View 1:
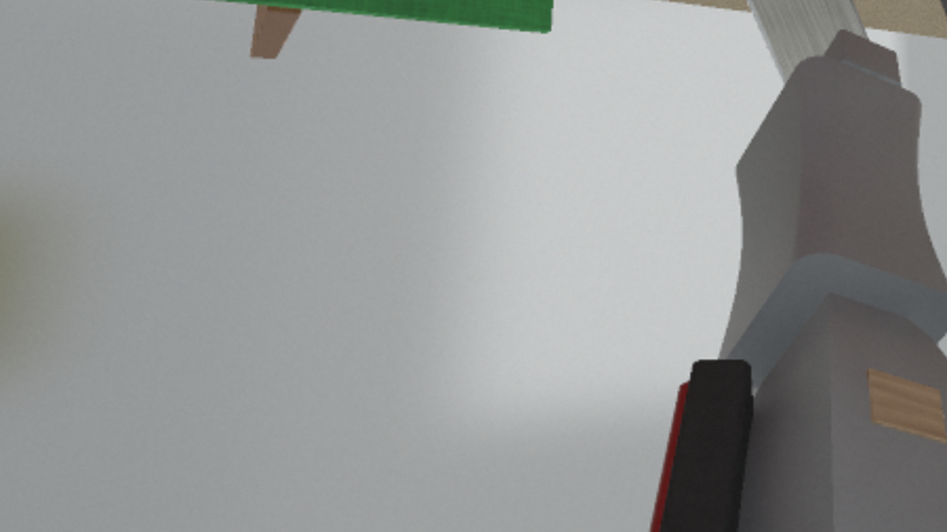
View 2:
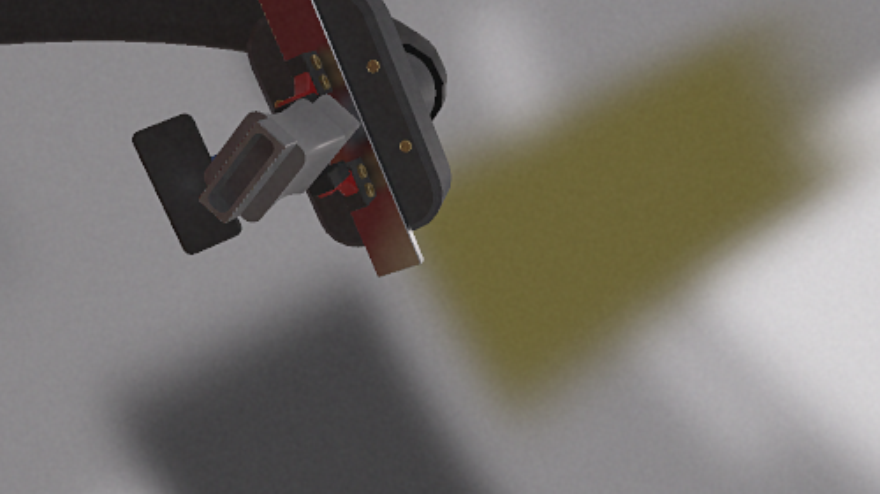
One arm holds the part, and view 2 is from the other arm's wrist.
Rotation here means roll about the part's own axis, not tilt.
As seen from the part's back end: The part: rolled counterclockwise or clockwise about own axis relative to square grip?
clockwise

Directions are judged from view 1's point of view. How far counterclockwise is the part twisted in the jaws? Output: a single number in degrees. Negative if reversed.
-27.6

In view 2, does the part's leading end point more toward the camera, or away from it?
toward
